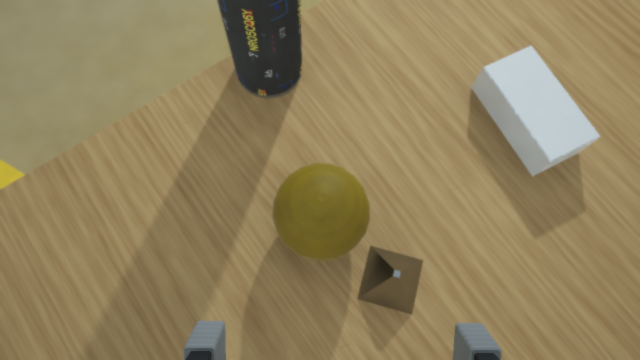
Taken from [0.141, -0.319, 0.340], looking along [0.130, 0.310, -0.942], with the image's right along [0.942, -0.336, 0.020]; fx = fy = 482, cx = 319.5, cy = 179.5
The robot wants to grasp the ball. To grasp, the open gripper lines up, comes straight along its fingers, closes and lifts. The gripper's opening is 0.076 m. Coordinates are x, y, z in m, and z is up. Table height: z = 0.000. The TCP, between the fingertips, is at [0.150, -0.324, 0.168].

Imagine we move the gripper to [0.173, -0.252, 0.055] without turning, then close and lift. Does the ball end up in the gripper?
No

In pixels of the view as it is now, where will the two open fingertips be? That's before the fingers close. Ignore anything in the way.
[261, 220] and [386, 222]

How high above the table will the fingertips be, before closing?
0.055 m

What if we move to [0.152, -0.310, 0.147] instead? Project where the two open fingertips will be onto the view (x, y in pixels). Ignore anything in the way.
[230, 316] and [428, 318]
